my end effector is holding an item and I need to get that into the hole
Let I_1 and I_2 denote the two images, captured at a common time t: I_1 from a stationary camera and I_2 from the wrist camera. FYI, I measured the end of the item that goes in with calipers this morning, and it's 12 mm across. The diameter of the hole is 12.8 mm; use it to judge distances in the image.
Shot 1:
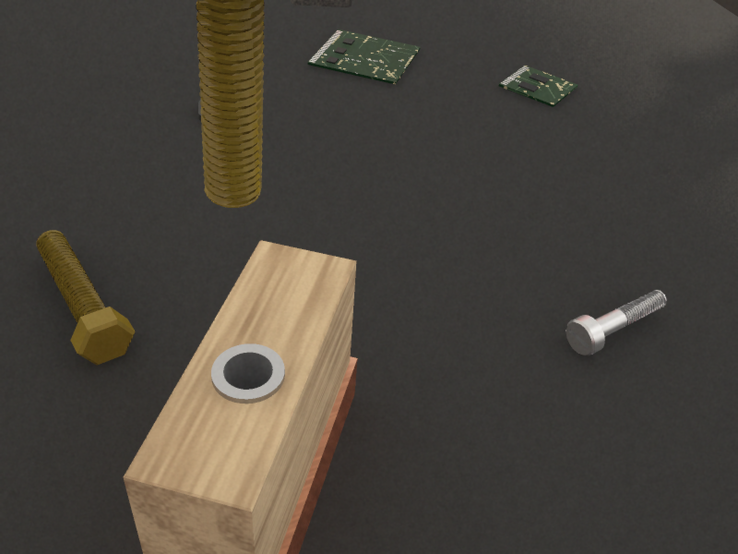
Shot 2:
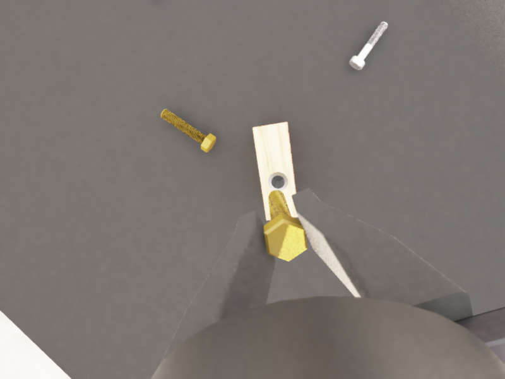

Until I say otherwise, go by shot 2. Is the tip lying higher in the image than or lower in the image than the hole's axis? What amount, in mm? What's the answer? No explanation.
0.3 mm lower

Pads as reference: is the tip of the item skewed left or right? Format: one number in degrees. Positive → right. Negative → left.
-3.0

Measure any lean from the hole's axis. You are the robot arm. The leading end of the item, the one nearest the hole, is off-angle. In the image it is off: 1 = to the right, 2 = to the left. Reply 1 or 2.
2

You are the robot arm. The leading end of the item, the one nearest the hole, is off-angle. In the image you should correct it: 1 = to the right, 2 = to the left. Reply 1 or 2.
1

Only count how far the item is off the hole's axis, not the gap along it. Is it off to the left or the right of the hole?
left

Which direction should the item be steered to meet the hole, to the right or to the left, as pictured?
It should be steered to the right.

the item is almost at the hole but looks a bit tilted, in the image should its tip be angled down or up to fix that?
its tip should be angled down.

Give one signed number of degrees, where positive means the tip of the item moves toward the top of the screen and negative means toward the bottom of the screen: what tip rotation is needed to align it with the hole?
-3.1
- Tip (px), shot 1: (233, 190)
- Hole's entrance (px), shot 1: (248, 370)
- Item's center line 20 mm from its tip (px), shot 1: (232, 111)
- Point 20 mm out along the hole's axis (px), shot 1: (244, 316)
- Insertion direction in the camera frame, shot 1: [-0.06, 0.74, 0.67]
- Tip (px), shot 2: (276, 197)
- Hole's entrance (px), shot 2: (277, 182)
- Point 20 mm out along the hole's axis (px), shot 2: (277, 186)
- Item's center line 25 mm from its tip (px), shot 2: (279, 209)
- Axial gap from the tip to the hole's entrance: 57.4 mm
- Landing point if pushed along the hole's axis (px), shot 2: (277, 182)
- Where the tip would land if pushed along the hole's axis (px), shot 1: (245, 370)
